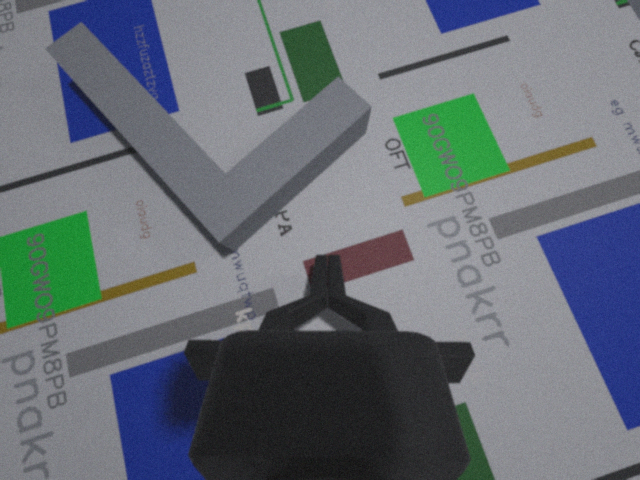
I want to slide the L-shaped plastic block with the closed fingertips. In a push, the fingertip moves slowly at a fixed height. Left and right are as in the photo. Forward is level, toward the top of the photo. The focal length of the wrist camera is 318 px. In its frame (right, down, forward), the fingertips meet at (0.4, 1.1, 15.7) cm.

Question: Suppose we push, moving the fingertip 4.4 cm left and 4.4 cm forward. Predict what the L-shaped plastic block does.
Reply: It slides along with almost no turn.

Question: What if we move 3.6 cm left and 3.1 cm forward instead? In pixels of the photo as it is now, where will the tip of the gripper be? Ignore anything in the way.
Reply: (258, 202)

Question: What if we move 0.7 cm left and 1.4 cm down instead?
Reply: (315, 265)

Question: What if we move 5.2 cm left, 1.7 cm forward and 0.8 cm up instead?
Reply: (220, 225)

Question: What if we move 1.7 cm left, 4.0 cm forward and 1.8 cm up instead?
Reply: (290, 171)
